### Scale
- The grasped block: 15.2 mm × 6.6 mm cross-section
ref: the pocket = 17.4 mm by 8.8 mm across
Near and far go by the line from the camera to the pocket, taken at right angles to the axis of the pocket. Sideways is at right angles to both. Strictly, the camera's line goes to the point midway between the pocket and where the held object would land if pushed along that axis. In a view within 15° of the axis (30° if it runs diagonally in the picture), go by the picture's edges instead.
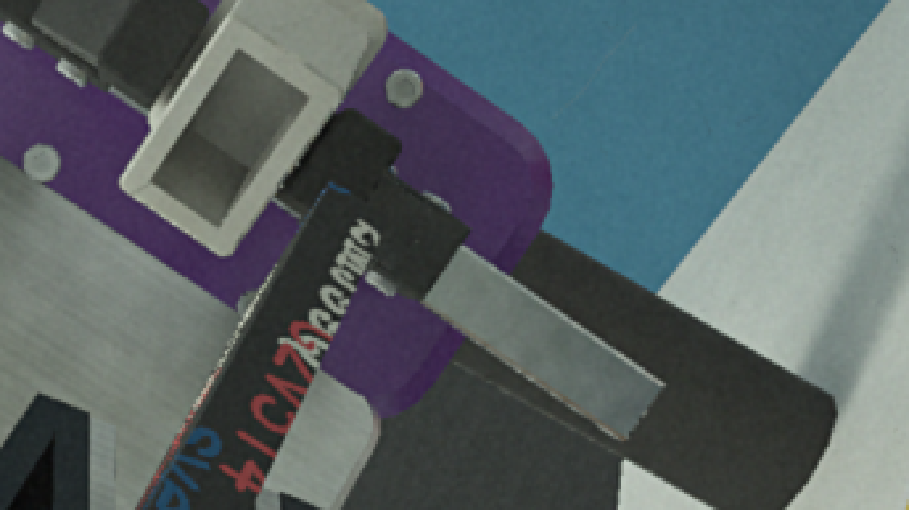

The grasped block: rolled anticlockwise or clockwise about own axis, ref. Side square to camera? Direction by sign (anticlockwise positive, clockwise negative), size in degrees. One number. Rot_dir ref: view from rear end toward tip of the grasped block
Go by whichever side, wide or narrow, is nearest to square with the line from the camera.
-6

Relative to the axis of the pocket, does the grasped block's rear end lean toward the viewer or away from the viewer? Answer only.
away

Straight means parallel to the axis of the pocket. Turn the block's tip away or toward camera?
away

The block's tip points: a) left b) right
b

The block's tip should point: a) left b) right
a

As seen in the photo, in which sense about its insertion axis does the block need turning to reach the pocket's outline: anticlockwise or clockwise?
clockwise

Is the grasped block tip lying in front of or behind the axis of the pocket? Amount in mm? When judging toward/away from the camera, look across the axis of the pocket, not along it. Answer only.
behind, 2.3 mm
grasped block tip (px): (320, 257)
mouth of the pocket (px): (228, 140)
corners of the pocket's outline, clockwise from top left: (238, 47), (311, 97), (218, 229), (148, 181)
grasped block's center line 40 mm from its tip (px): (218, 453)
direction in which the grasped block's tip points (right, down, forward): [0.29, -0.52, 0.81]
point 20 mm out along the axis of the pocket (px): (186, 212)
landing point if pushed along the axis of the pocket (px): (336, 217)
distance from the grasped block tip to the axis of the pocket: 13.6 mm
